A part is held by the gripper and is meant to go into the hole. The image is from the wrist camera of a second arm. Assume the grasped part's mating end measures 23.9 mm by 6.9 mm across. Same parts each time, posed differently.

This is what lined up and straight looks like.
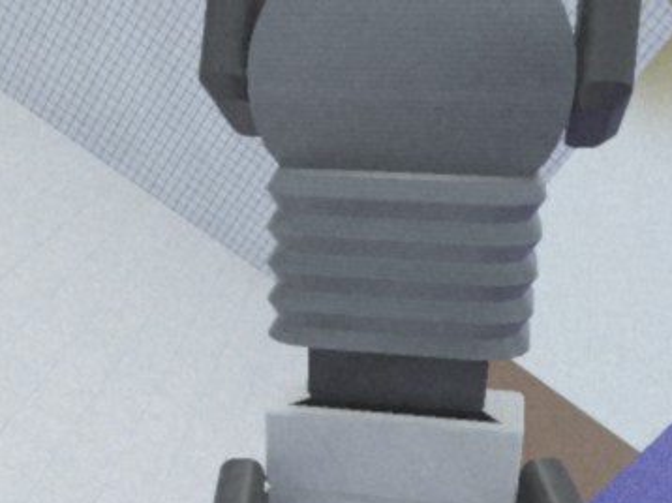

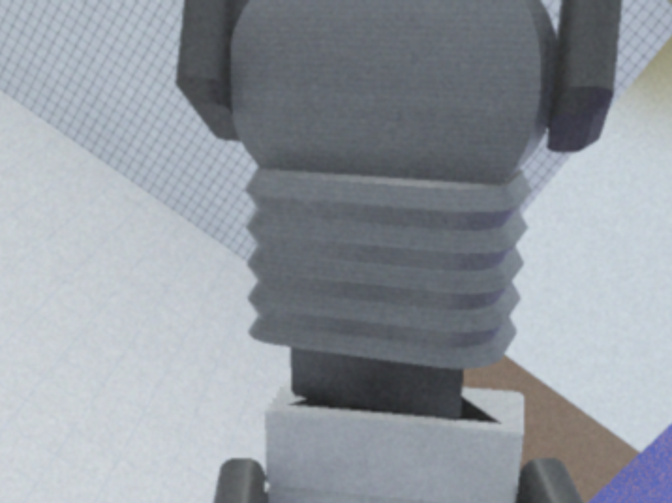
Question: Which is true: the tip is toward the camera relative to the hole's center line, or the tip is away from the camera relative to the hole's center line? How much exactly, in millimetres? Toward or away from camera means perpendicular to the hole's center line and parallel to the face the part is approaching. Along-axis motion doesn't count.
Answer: Toward, 0.2 mm
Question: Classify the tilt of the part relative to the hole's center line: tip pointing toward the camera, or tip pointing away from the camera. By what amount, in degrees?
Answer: 0 degrees

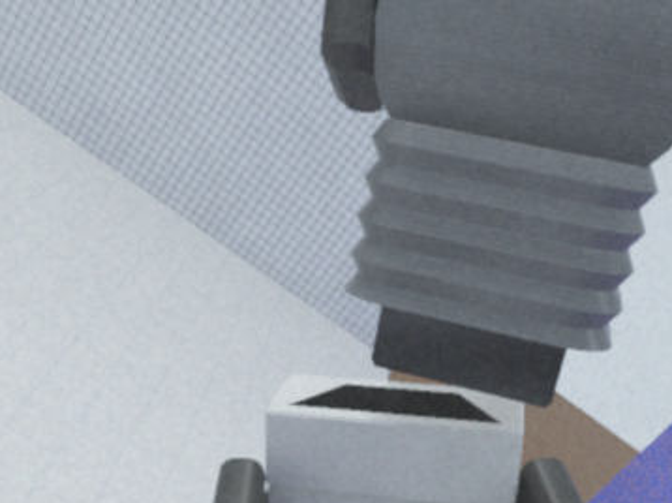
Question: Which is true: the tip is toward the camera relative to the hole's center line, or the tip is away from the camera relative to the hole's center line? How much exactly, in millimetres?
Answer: Toward, 2.0 mm
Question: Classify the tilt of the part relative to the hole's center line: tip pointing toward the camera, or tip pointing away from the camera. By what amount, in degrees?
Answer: Toward, 3 degrees

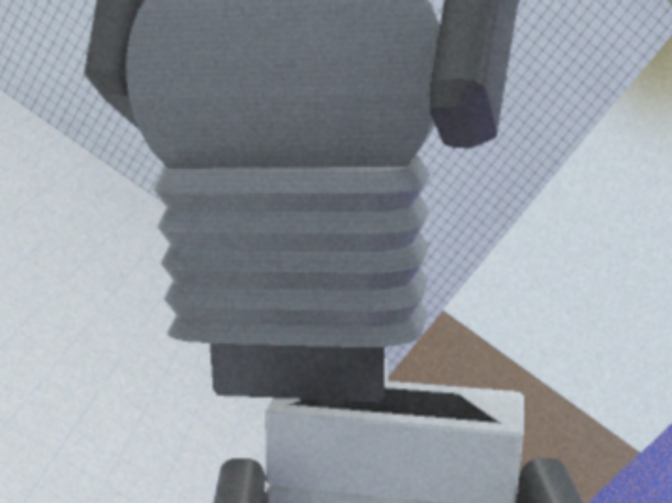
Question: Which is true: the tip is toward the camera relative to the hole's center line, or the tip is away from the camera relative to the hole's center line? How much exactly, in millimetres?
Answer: Away, 1.5 mm
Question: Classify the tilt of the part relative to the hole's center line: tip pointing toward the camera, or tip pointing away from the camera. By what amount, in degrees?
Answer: Toward, 2 degrees
